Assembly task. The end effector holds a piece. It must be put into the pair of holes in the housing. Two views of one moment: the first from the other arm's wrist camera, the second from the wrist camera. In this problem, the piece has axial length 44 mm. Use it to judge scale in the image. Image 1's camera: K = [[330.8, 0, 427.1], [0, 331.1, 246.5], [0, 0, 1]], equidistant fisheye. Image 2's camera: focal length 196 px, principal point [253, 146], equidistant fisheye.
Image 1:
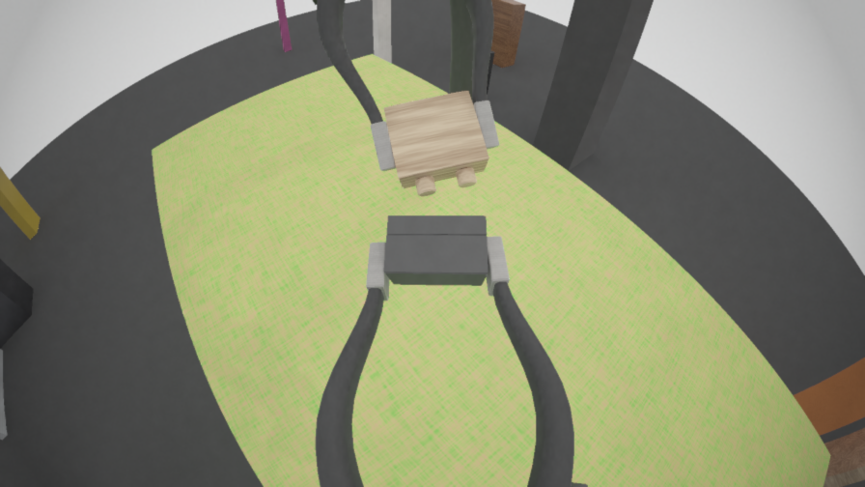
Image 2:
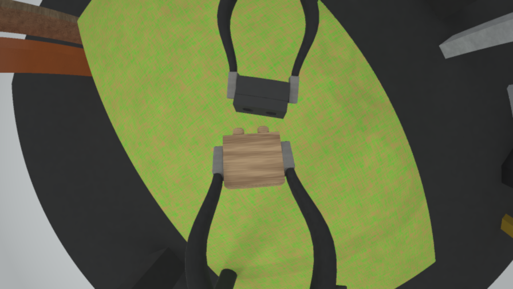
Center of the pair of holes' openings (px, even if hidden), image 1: [437, 225]
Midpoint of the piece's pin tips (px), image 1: [447, 189]
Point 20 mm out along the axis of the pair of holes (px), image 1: [438, 186]
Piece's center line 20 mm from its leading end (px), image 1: [437, 149]
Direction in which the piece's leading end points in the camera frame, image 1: [0.22, 0.97, -0.10]
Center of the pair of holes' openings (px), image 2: [259, 111]
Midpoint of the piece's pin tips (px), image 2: [250, 128]
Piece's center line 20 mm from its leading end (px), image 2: [252, 153]
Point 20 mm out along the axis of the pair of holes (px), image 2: [255, 136]
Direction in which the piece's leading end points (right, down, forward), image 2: [-0.07, -0.94, 0.32]
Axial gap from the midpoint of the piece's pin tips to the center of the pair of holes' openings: 15.8 mm
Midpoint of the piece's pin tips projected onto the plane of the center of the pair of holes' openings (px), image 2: [253, 109]
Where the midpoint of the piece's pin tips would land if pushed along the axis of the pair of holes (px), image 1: [447, 221]
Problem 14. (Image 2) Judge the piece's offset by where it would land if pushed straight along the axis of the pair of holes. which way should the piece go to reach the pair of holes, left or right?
right
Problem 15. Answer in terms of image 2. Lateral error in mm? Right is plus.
-4.8 mm
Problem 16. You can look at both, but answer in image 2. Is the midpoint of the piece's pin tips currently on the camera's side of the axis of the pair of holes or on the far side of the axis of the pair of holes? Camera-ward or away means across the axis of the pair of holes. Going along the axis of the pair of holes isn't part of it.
Camera's side
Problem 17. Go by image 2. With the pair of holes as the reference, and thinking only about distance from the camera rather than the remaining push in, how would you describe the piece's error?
Closer to the camera than the target
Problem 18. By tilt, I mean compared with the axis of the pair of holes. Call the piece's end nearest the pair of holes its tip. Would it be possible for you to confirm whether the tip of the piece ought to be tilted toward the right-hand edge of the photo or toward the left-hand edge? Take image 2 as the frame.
It ought to be tilted toward the right-hand edge.
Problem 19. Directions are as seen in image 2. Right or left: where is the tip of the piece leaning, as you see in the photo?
left
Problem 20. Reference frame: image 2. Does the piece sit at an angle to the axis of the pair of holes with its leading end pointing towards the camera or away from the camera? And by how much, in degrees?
14.4° away
